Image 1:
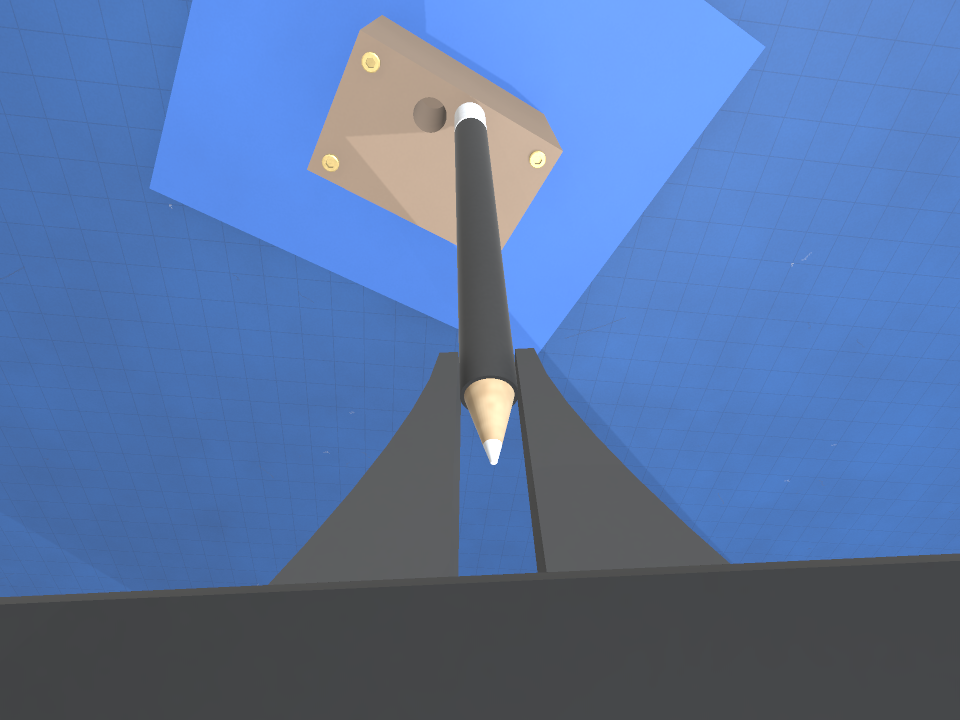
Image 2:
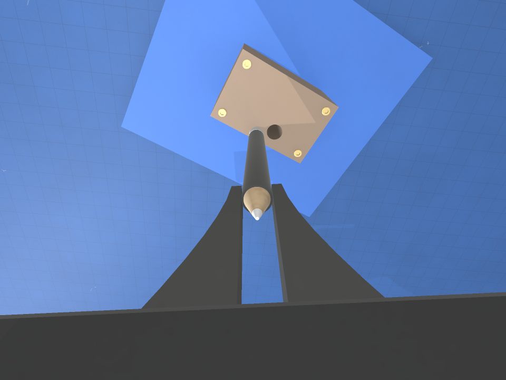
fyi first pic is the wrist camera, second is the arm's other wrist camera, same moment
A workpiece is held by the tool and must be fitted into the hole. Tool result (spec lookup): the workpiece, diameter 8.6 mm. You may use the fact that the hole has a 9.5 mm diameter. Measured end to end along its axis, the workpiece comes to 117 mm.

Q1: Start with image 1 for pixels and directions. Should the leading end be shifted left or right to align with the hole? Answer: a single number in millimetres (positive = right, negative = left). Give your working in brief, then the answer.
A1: Leading end at (469, 116), hole at (429, 115)
Gap along the axis ≈ 2.8 mm
Pushed straight in, it lands at (469, 114)
Its miss has a component of 39.7 px right
Scale that way ≈ 3.54 px/mm
Offset = 39.7 / 3.54 = 11.2 mm
=> -11.2

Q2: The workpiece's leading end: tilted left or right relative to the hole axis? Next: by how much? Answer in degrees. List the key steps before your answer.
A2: Leading end at (469, 116)
50 mm back along its center line: (476, 207)
If it were straight, that would be at (471, 171)
The difference has a component of 4.3 px right
At about 4.74 px/mm, that's 4.3 / 4.74 = 0.9 mm
Its rear end leans asin(0.9 / 50) = 1° that way, so its leading end points left
=> Left, 1 degree

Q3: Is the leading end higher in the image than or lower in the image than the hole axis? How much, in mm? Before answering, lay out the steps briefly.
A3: Leading end at (469, 116), hole at (429, 115)
Gap along the axis ≈ 2.8 mm
Pushed straight in, it lands at (469, 114)
Its miss has a component of 0.4 px up in the image
Scale that way ≈ 3.77 px/mm
Offset = 0.4 / 3.77 = 0.1 mm
=> Higher, 0.1 mm

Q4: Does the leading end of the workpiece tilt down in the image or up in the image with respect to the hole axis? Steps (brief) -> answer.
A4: Leading end at (469, 116)
50 mm back along its center line: (476, 207)
If it were straight, that would be at (471, 171)
The difference has a component of 36.6 px down in the image
At about 4.69 px/mm, that's 36.6 / 4.69 = 7.8 mm
Its rear end leans asin(7.8 / 50) = 9° that way, so its leading end points up in the image
=> Up
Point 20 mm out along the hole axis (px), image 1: (426, 132)
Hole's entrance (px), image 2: (274, 132)
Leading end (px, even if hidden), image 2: (256, 133)
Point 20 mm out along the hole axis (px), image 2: (277, 143)
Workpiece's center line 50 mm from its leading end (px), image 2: (256, 153)
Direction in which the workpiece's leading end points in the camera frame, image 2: [0.01, -0.35, 0.94]
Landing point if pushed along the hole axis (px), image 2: (256, 132)
